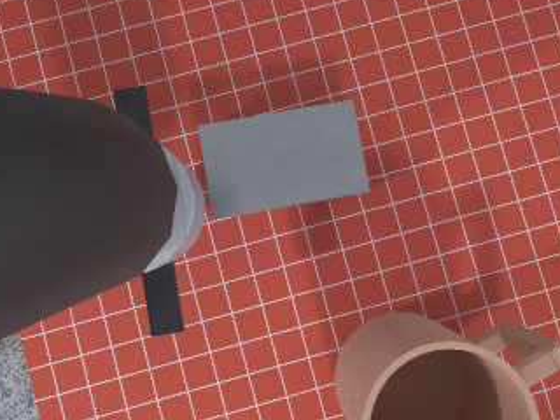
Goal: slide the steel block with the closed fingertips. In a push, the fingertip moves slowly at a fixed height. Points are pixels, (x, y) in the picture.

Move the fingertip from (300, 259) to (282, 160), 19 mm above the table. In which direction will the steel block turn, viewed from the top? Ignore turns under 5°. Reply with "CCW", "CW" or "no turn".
no turn
